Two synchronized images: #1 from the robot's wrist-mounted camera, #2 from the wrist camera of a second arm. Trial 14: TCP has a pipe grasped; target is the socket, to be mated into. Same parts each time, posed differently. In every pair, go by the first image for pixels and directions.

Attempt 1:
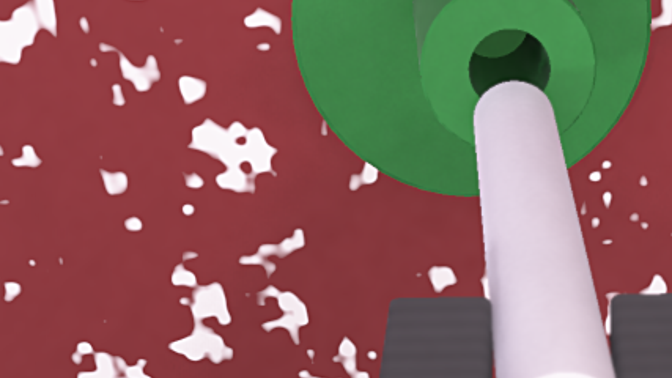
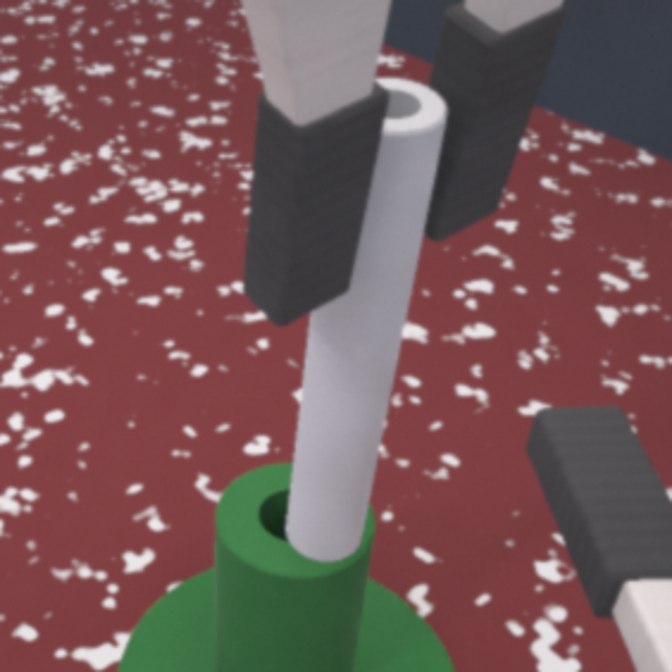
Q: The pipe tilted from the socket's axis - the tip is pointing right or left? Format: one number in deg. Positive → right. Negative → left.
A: 4
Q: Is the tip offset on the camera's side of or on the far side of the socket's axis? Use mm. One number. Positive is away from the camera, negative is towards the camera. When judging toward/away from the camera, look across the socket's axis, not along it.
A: 6
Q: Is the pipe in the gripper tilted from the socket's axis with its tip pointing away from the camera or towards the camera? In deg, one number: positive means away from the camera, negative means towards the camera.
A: -4
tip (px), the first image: [513, 119]
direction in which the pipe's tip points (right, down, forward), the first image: [-0.10, -0.54, 0.84]
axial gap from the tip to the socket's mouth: 2 mm

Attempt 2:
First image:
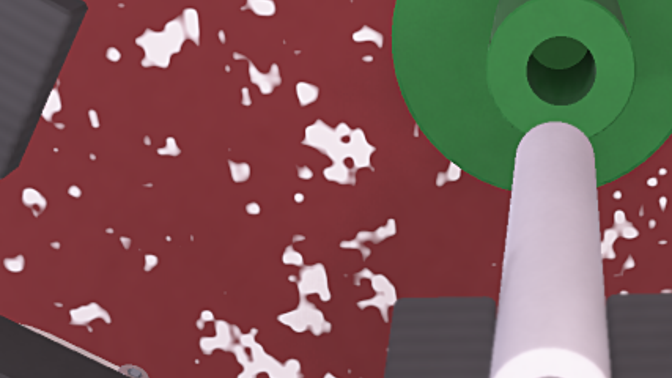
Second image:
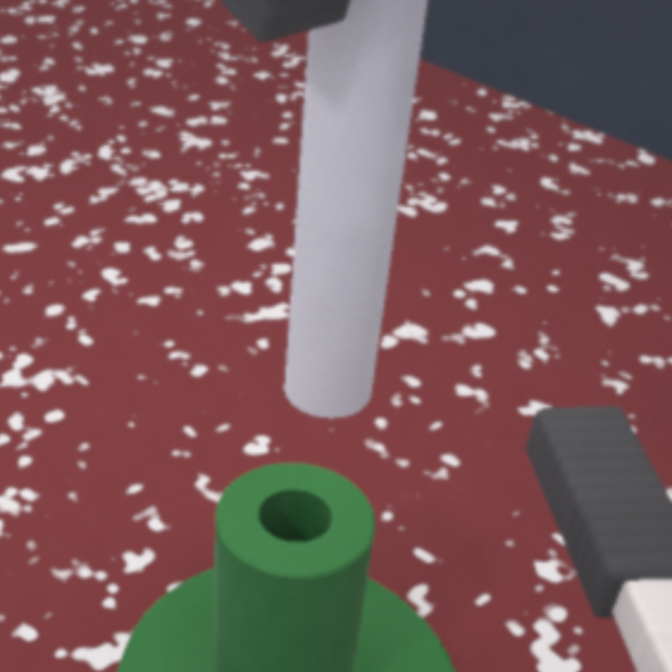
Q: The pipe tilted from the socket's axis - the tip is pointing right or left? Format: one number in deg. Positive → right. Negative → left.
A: 1
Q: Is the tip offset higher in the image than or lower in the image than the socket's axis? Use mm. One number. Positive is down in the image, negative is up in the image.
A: 6
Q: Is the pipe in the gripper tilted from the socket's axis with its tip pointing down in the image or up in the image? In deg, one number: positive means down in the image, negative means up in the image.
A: -1
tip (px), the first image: [555, 160]
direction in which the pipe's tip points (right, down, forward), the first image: [0.00, -0.44, 0.90]
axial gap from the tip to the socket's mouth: 29 mm

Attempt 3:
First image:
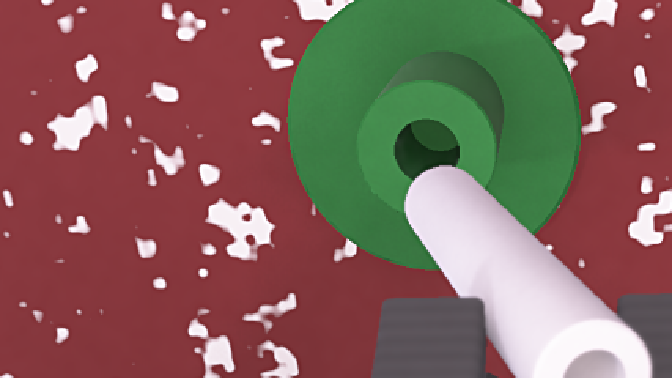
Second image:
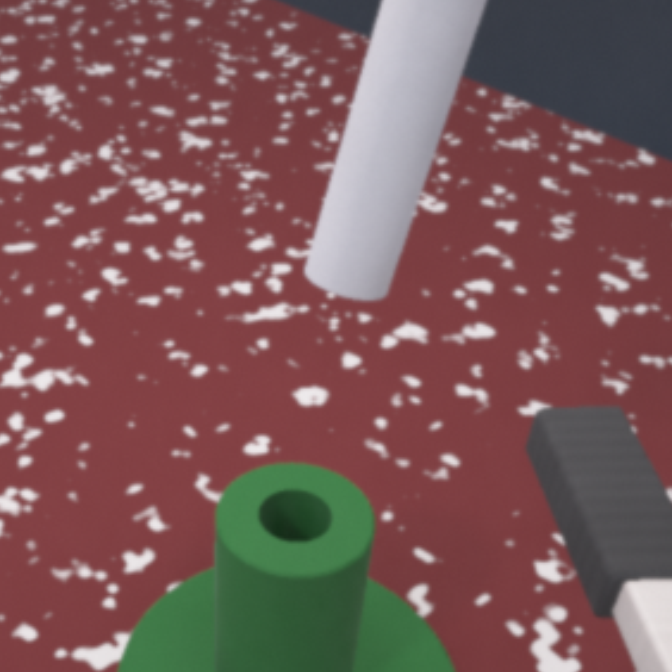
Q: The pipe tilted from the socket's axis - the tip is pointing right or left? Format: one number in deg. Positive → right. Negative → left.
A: -16
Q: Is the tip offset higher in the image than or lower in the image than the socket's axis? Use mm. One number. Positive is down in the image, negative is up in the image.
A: -1
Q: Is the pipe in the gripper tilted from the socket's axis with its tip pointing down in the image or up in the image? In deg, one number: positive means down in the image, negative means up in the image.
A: 1
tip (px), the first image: [444, 204]
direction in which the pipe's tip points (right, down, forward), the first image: [-0.29, -0.31, 0.91]
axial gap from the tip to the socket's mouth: 39 mm

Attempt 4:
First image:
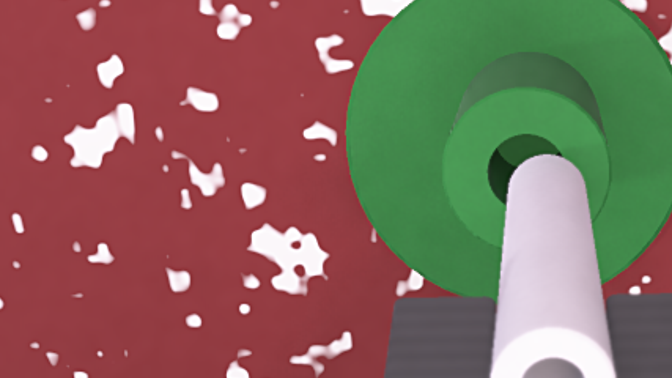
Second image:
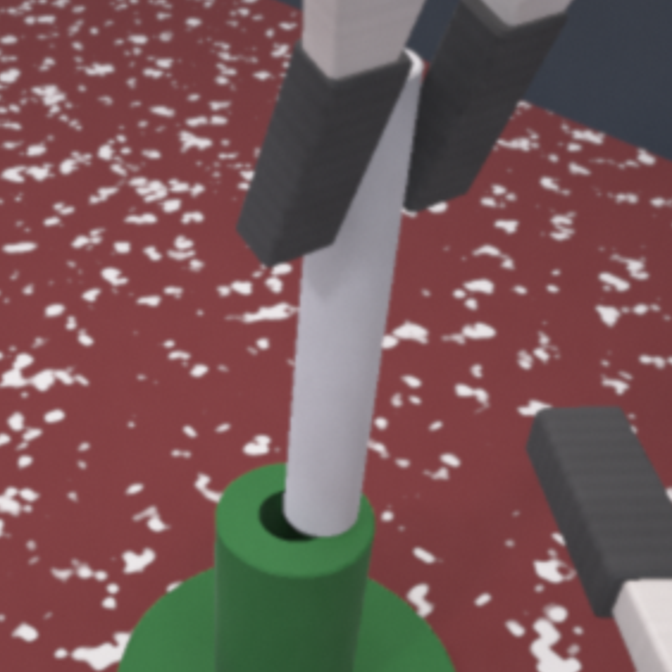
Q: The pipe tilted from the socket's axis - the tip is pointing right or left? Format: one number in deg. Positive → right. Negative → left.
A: 0
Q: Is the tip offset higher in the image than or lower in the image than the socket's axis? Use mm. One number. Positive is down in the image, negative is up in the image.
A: 2
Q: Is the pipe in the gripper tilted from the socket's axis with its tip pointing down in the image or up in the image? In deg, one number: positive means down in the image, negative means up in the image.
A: 0
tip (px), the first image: [547, 192]
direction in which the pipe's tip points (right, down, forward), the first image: [-0.02, -0.35, 0.94]
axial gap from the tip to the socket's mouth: 2 mm

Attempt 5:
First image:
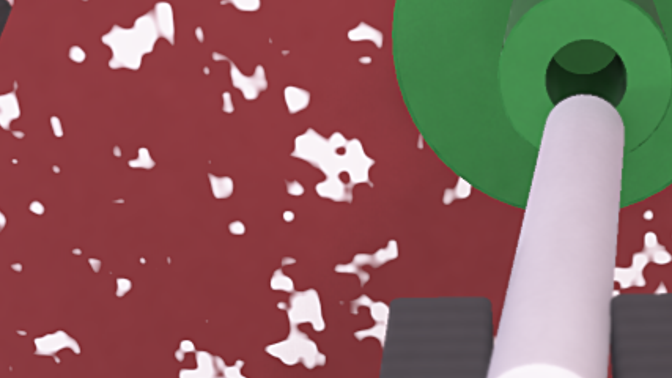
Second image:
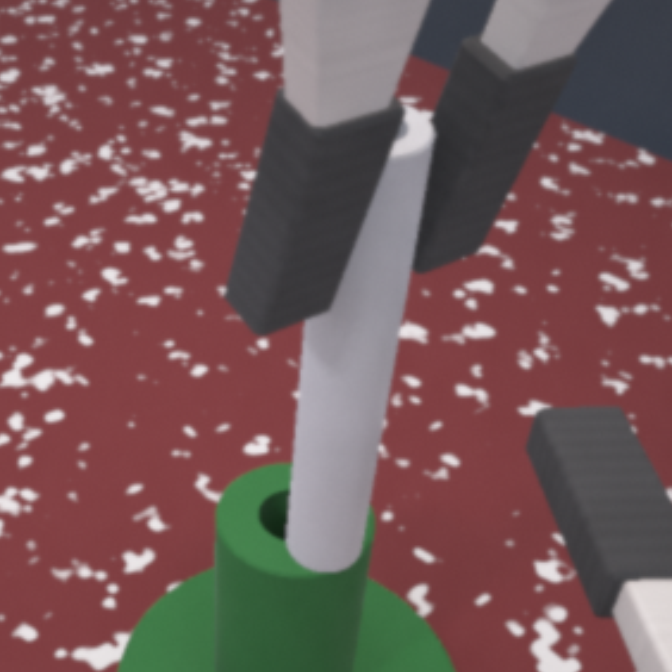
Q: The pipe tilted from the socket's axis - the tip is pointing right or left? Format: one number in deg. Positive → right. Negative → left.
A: 4
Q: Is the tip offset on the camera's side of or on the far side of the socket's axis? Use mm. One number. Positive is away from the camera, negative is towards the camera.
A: 7
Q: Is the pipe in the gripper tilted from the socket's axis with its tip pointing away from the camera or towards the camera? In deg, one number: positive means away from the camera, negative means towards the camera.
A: -5
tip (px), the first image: [584, 132]
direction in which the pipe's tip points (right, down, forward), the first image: [0.07, -0.50, 0.86]
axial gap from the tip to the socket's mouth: 1 mm
